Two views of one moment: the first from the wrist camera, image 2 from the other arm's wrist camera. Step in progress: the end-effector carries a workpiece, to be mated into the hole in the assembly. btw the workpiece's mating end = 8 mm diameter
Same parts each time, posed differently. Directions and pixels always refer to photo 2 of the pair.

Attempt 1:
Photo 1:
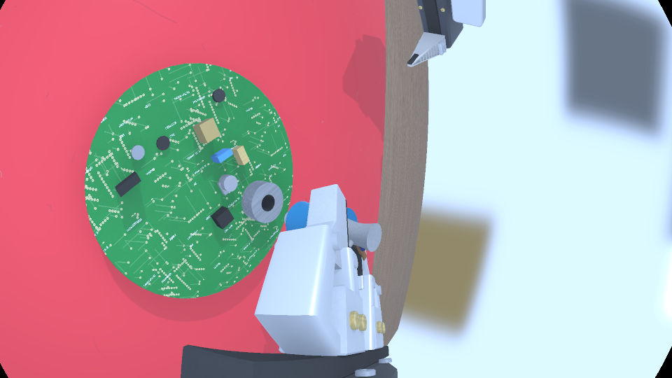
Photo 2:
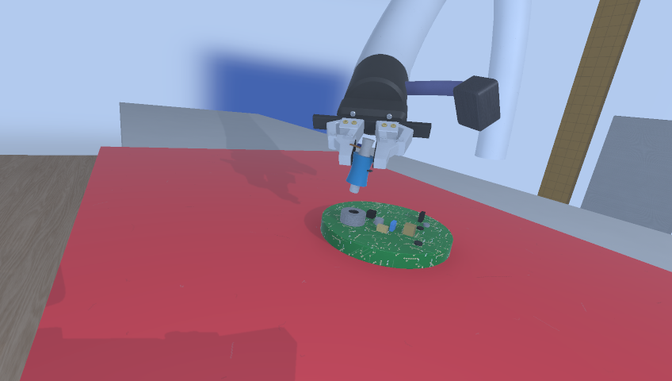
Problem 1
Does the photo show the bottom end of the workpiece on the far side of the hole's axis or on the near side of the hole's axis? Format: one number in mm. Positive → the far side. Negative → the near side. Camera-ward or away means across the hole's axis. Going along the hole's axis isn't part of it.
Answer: 3.6
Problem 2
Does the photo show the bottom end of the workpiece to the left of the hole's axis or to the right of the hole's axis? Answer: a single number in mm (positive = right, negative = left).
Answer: -2.5
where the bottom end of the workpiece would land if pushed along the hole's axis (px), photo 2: (351, 209)

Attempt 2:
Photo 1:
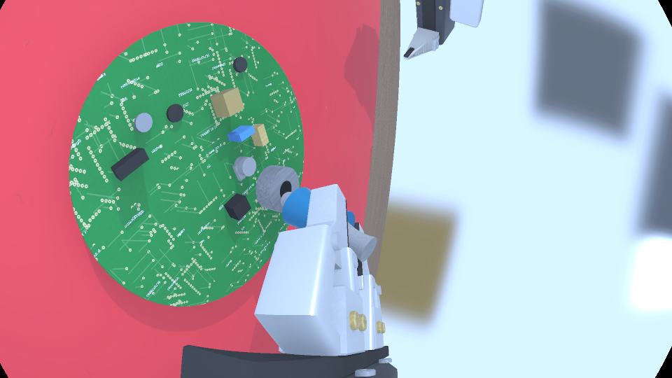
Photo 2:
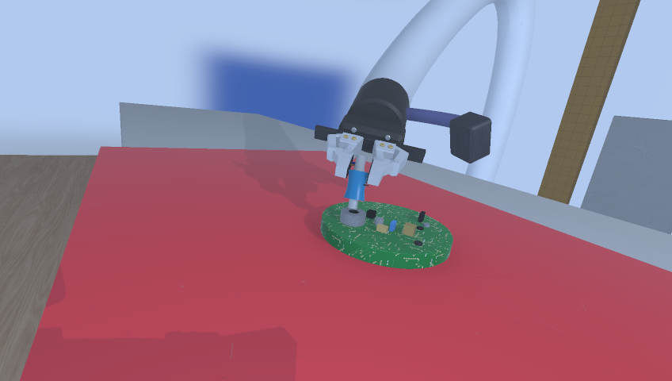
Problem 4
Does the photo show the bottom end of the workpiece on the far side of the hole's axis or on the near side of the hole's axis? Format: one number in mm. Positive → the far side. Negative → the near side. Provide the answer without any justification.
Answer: 3.6
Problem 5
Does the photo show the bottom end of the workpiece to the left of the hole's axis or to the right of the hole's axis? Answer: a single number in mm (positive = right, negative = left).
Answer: -1.6
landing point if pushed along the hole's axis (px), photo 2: (352, 209)

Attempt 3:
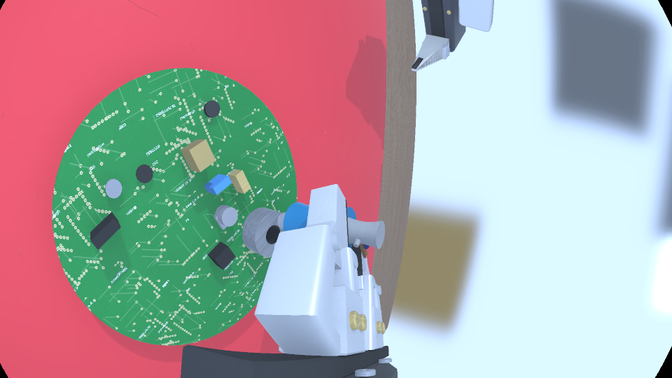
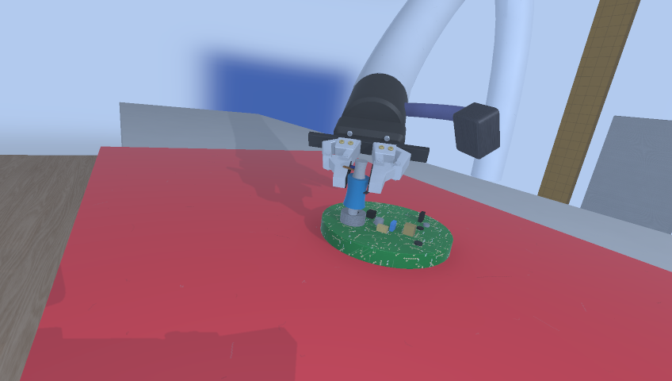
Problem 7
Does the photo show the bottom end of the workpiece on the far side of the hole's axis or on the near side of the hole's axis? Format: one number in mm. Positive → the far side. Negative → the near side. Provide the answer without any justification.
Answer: -7.9
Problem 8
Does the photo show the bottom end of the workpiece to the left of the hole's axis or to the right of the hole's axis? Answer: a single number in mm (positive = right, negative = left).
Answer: -0.7
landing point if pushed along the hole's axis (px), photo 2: (352, 214)

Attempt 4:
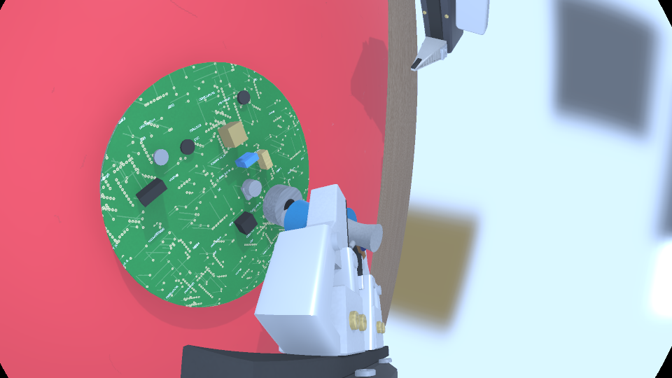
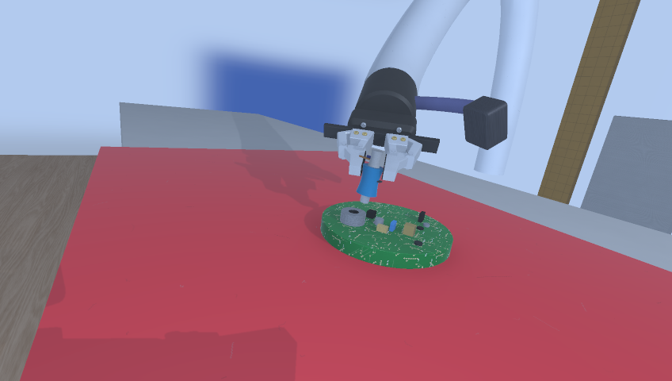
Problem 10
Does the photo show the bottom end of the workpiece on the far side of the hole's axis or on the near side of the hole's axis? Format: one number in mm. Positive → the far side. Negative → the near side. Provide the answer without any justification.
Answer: 7.7
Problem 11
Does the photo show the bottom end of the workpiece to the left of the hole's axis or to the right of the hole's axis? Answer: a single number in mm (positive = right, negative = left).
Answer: 7.7
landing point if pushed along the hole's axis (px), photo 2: (362, 210)

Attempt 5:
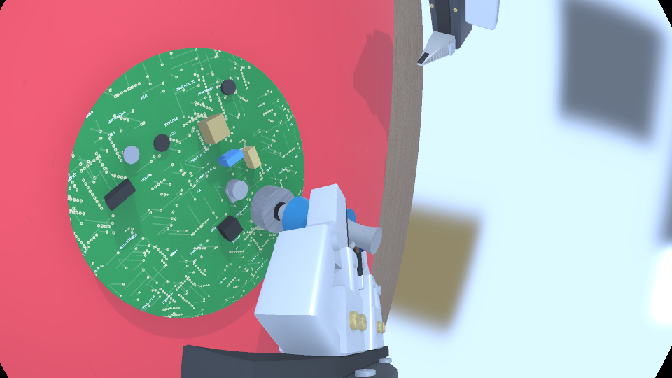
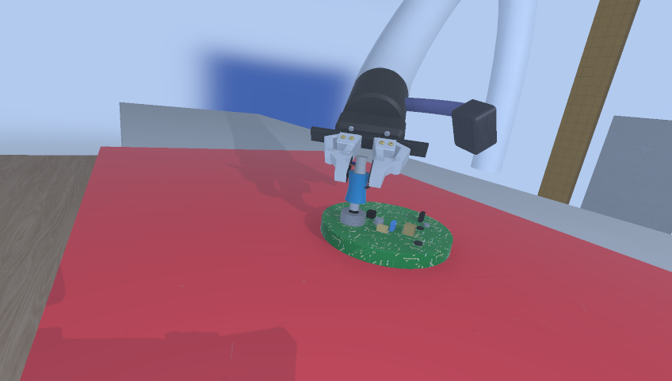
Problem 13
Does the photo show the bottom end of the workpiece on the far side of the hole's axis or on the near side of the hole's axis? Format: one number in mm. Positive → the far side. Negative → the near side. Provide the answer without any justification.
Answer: 0.0
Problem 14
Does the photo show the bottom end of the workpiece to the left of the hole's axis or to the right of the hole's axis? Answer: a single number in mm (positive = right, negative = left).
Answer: 0.0
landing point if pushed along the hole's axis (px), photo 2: (353, 211)
